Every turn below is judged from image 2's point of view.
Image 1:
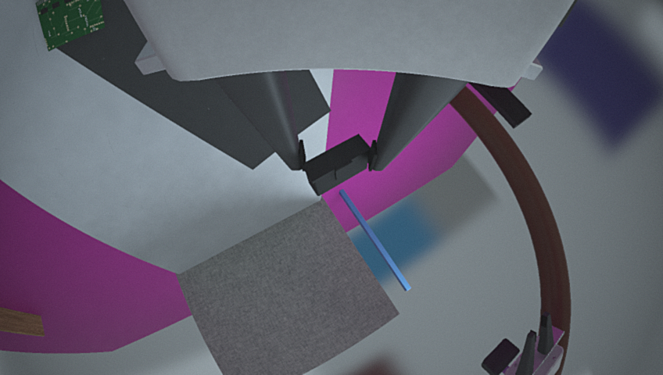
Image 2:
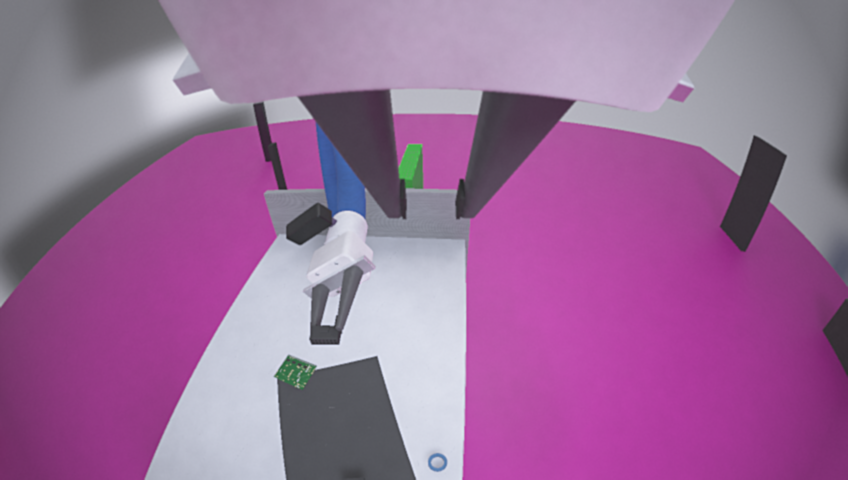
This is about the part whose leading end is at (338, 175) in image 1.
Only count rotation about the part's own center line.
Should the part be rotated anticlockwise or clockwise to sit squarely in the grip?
Anticlockwise
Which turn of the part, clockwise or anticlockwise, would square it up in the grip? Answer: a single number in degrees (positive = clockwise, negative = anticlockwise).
-31
